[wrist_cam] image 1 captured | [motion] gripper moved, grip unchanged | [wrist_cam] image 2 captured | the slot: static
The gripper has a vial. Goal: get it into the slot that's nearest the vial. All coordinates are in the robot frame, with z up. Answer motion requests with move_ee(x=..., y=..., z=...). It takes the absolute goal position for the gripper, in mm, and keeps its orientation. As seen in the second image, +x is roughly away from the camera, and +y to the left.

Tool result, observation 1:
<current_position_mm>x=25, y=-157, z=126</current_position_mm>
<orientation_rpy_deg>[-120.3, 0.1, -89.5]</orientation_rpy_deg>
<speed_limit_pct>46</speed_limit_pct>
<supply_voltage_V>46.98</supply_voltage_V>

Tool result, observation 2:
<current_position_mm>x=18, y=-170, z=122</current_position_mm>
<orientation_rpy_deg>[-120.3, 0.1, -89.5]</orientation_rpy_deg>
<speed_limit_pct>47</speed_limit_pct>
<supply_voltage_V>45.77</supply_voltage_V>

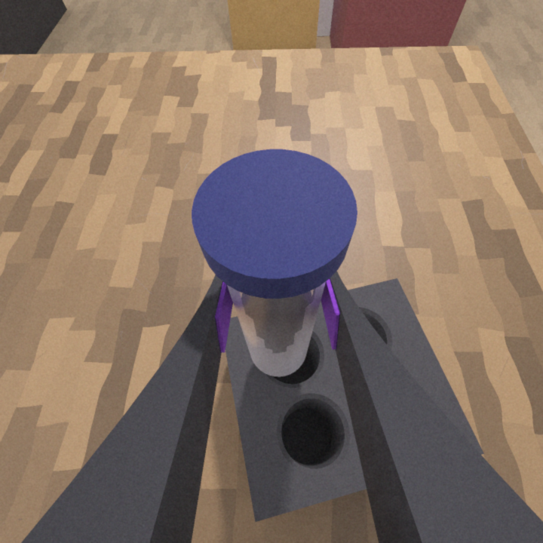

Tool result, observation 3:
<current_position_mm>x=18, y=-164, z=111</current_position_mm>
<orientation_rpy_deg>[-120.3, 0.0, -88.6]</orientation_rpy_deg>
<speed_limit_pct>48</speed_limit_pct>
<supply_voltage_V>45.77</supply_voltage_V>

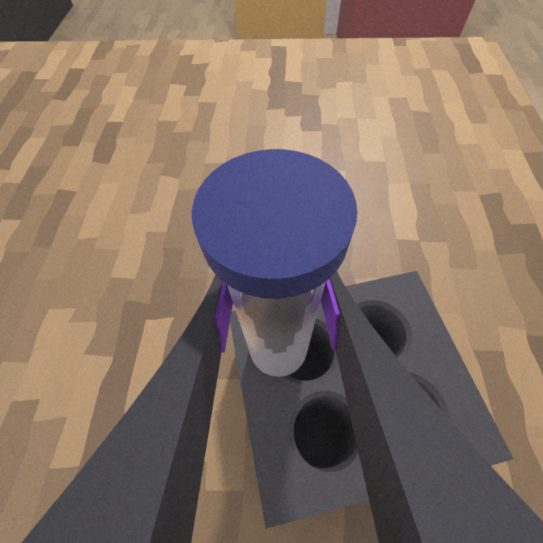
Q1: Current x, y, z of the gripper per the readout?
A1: x=18, y=-164, z=111
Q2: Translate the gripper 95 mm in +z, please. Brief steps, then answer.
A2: Now at x=18, y=-164, z=111
Move by x=0, y=0, z=95
x: 18 + 0 = 18
y: -164 + 0 = -164
z: 111 + 95 = 206
Final answer: move_ee(x=18, y=-164, z=206)
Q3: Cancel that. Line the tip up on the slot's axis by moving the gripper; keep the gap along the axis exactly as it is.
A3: move_ee(x=18, y=-176, z=111)
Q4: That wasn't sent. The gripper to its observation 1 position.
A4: move_ee(x=25, y=-157, z=126)
